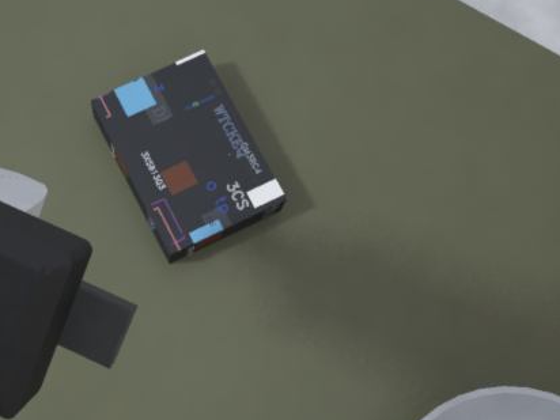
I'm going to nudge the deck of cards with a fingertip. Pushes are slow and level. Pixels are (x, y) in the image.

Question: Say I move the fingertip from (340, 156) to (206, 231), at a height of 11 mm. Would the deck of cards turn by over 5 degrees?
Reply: Yes
